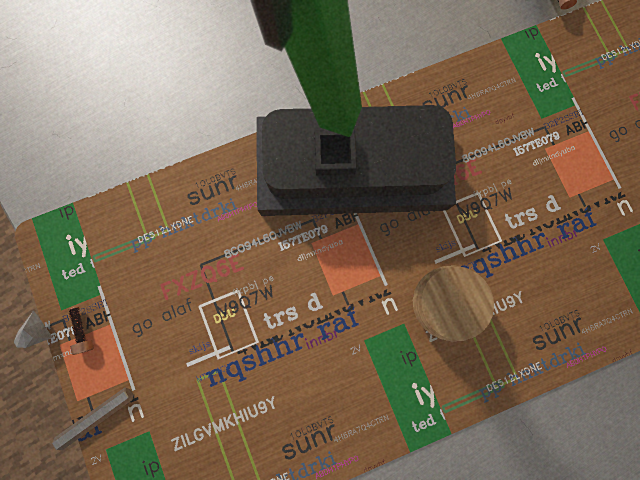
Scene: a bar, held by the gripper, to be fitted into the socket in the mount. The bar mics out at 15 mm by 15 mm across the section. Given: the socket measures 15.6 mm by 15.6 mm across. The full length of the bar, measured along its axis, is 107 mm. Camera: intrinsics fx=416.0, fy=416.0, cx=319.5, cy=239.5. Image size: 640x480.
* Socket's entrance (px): [335, 149]
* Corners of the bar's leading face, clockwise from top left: [330, 95], [362, 105], [350, 137], [318, 127]
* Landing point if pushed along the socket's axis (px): [336, 146]

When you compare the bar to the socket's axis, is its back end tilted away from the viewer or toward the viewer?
Toward

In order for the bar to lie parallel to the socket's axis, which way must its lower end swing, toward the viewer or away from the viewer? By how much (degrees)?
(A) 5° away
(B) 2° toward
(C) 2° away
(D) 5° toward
D

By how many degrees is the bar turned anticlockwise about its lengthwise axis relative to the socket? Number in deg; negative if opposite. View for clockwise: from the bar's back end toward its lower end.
-23
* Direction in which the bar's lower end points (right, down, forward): [0.15, 0.08, 0.98]
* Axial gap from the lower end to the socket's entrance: 35.7 mm
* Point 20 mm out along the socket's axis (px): [337, 133]
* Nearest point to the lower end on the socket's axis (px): [339, 119]

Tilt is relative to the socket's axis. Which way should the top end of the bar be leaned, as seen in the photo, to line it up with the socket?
Right

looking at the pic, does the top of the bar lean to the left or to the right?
left
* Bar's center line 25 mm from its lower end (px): [333, 91]
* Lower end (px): [340, 116]
